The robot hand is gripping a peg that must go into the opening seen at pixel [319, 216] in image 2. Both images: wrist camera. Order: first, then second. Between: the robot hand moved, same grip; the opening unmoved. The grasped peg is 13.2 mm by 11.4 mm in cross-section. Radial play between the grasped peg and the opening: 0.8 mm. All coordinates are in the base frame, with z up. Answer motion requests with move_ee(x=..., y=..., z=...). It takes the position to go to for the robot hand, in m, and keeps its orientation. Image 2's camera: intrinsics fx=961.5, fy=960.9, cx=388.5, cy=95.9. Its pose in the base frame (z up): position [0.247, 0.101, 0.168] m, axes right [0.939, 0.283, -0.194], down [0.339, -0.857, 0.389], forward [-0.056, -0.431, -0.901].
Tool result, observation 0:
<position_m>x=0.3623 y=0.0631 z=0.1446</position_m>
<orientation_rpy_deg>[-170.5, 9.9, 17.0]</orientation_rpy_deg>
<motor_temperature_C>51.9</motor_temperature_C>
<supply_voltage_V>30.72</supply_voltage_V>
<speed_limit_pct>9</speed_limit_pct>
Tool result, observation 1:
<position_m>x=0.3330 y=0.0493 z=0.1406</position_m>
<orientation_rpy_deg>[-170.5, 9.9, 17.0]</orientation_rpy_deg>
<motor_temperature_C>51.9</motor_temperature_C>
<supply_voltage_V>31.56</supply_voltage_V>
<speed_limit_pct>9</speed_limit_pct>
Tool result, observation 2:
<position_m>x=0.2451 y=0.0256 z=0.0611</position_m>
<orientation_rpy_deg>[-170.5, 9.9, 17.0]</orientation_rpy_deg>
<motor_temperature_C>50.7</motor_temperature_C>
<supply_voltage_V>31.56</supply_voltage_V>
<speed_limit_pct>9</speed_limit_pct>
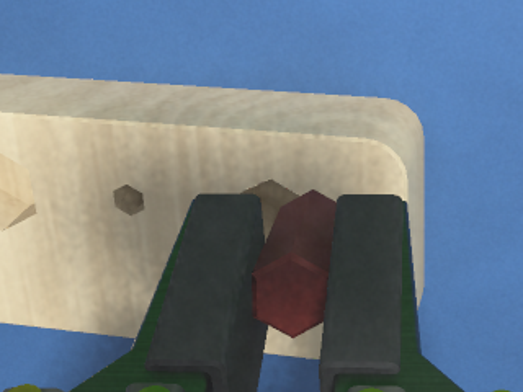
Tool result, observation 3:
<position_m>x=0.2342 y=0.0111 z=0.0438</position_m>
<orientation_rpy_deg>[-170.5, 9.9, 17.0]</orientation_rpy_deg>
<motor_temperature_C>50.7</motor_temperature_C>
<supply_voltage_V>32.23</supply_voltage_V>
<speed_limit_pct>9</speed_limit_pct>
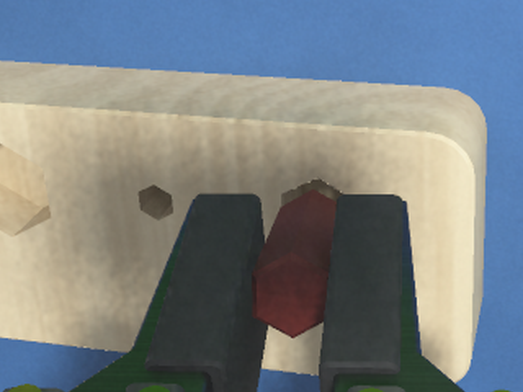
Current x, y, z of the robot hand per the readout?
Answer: x=0.2342 y=0.0111 z=0.0438
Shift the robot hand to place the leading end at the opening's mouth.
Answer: move_ee(x=0.2344, y=0.0110, z=0.0410)
